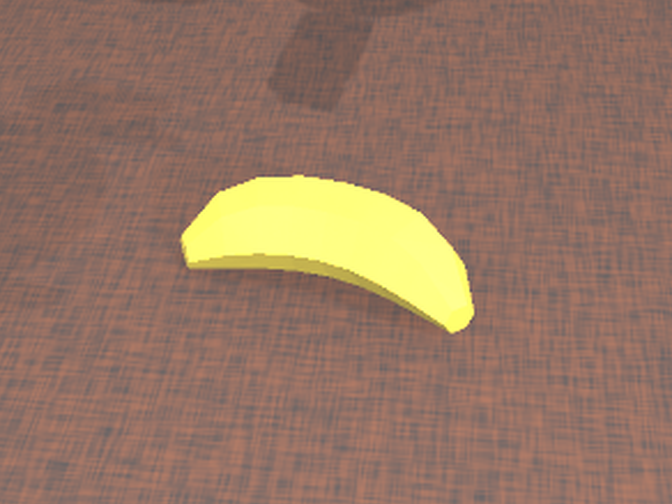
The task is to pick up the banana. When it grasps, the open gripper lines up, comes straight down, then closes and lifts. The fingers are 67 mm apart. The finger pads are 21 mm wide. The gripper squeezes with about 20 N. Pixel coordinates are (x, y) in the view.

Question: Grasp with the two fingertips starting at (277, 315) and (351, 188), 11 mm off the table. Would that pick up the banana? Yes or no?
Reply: Yes
